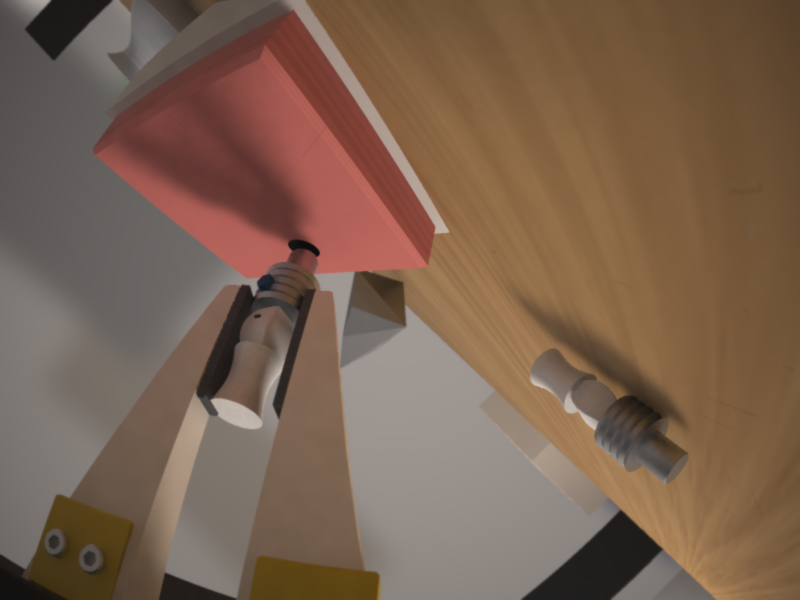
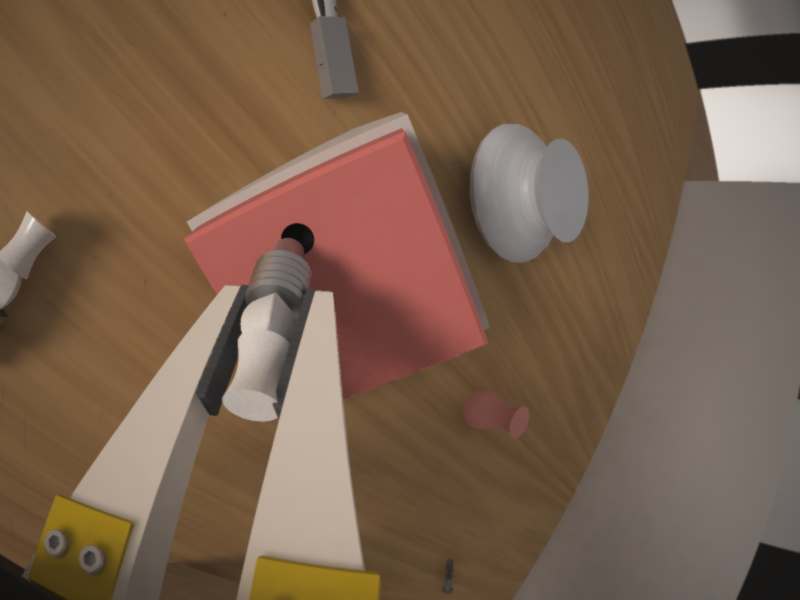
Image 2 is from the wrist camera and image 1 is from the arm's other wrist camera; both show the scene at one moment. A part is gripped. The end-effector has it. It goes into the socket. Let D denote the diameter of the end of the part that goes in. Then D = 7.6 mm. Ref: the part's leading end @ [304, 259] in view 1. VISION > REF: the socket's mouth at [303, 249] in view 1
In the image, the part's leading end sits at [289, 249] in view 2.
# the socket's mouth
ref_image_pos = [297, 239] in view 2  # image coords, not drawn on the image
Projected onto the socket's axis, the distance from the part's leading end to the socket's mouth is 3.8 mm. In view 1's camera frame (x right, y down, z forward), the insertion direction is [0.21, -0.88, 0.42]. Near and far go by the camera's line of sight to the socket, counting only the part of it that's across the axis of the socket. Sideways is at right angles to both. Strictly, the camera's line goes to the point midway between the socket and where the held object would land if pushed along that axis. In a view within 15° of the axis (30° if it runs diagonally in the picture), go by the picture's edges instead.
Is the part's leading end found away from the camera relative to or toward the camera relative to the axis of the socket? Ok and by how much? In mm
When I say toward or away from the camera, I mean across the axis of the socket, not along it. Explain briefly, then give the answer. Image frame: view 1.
View 1: tip at [304, 259], socket at [303, 249]
View 2: tip at [289, 249], socket at [297, 239]
Let g be the gap along the axis, d the offset away from view 1's camera, and s the offset to the right in view 1
s ≈ 1.0 mm
In view 1 it looks 2.5 mm out along the axis: 0.89 g + 0.46 d = 2.5
In view 2 it looks 3.1 mm out along the axis: 0.35 g - 0.93 d + 0.08 s = 3.1
Solving: g = 3.8 mm, d = -1.8 mm
Final answer: toward, 1.8 mm
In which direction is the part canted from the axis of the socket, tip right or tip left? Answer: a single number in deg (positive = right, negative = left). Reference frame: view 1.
5
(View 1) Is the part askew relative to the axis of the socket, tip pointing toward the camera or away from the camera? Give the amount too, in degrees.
away, 18°
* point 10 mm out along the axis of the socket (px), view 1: [291, 283]
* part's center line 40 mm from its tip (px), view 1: [242, 396]
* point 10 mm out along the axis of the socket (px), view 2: [291, 253]
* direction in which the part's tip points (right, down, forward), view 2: [-0.01, -0.70, 0.72]
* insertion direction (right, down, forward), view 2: [-0.06, -0.44, 0.90]
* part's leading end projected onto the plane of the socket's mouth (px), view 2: [291, 244]
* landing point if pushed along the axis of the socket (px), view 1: [308, 247]
